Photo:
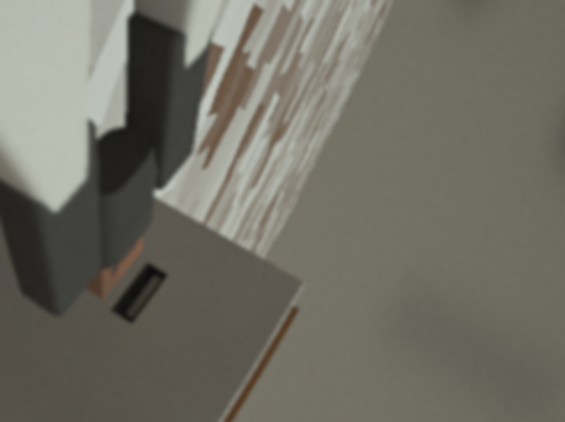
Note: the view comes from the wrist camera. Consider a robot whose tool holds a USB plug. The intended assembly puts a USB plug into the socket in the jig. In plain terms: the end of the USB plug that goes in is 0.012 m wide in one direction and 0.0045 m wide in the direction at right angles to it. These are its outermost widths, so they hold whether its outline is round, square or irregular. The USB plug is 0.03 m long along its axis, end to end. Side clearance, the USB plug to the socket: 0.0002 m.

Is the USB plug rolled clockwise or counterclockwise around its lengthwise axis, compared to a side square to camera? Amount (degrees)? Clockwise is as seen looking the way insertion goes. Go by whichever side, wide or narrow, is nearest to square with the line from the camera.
clockwise, 35 degrees
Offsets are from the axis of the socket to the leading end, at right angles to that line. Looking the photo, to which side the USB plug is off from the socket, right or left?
Left
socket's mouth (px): [139, 292]
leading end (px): [112, 267]
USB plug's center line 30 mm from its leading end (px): [112, 160]
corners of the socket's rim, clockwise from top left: [147, 261], [169, 274], [132, 324], [109, 310]
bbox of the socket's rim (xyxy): [109, 261, 169, 324]
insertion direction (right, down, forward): [-0.02, 0.53, 0.85]
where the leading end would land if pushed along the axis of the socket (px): [112, 290]
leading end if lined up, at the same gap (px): [141, 269]
